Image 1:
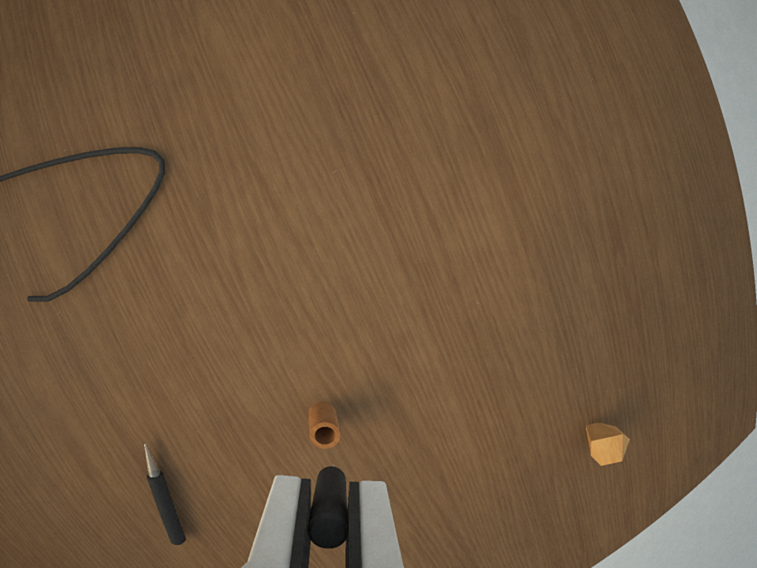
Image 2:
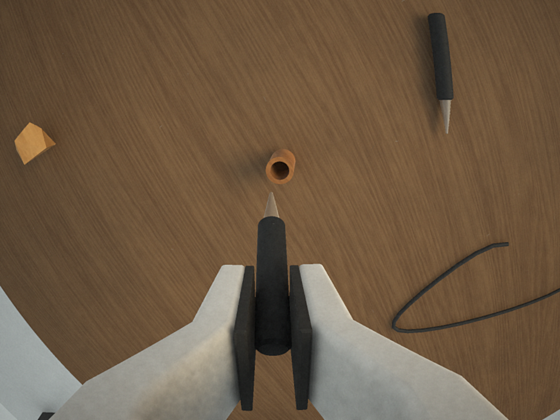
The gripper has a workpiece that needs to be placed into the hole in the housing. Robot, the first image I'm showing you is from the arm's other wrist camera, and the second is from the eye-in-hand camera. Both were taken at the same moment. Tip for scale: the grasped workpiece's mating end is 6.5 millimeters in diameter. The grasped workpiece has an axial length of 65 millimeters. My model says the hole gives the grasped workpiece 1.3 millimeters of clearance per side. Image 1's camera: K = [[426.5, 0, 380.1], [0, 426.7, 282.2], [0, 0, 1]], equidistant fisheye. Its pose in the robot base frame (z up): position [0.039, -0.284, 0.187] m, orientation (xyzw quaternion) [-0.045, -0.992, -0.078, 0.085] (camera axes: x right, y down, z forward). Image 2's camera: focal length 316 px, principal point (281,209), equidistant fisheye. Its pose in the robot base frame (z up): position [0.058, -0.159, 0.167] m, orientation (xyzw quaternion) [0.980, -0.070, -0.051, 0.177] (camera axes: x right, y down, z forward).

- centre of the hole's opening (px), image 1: (325,435)
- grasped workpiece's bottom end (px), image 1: (332,465)
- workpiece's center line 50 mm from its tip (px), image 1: (329,510)
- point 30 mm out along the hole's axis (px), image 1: (329,473)
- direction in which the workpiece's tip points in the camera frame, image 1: [-0.09, 0.18, 0.98]
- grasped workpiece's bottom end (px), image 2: (271,193)
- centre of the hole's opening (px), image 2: (279,170)
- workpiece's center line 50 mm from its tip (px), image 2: (272,300)
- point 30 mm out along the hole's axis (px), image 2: (273,189)
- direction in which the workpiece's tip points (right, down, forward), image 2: [-0.03, -0.63, 0.77]
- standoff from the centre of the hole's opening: 28.1 mm
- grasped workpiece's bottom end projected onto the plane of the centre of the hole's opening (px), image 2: (277,175)
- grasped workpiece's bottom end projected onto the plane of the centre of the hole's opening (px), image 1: (327,431)
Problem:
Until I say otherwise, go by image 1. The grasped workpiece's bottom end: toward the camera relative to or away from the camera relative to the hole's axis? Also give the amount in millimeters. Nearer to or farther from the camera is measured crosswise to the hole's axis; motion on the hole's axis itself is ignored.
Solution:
toward, 2.1 mm
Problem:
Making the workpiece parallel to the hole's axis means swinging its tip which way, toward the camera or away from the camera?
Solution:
toward
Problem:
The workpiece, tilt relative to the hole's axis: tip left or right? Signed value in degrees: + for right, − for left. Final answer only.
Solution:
+3
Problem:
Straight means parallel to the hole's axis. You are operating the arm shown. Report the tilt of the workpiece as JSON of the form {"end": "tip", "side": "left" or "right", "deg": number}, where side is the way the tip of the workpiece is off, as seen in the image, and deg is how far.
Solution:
{"end": "tip", "side": "right", "deg": 3}
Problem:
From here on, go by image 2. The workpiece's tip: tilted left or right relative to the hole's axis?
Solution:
left
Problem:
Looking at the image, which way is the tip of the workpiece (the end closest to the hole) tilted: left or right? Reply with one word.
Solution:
left
